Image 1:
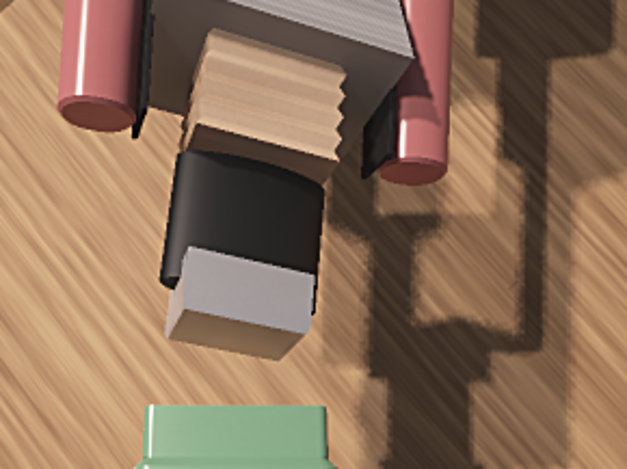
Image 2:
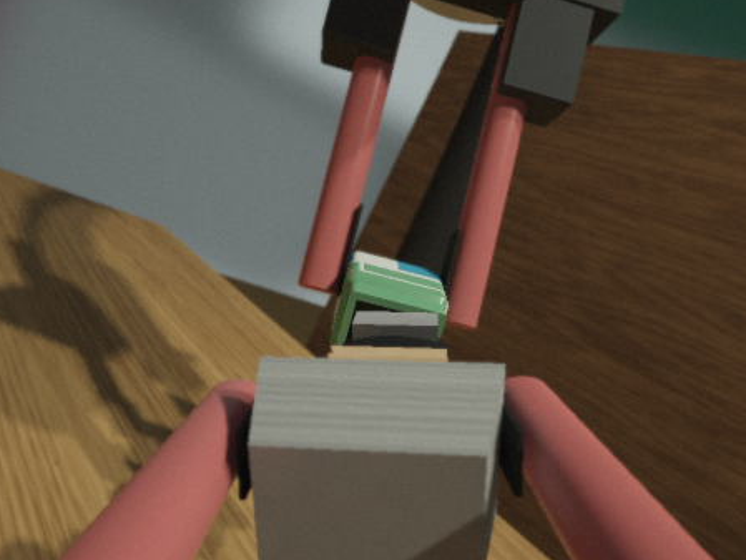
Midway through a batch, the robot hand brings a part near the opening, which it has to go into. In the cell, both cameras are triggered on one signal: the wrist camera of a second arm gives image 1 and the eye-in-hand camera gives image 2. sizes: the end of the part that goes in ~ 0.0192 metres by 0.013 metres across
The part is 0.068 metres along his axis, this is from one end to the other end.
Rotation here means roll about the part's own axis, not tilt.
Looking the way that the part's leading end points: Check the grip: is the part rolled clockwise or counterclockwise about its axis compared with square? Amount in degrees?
0 degrees
